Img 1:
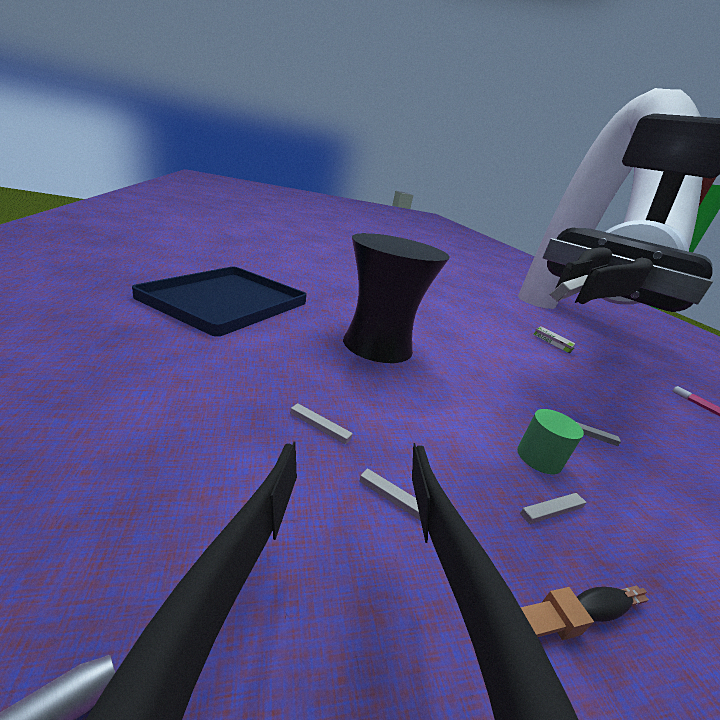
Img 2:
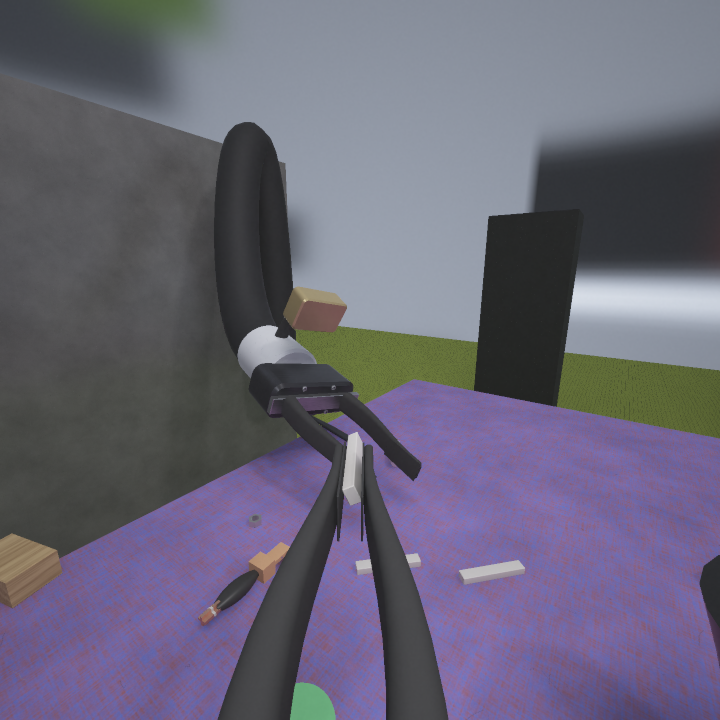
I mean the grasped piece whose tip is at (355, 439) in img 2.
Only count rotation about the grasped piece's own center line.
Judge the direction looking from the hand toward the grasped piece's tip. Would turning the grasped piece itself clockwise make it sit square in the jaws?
yes

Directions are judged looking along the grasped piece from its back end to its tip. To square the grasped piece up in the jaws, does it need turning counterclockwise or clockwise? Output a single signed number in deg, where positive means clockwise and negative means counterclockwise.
24

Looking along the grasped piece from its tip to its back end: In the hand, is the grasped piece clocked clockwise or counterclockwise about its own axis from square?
clockwise
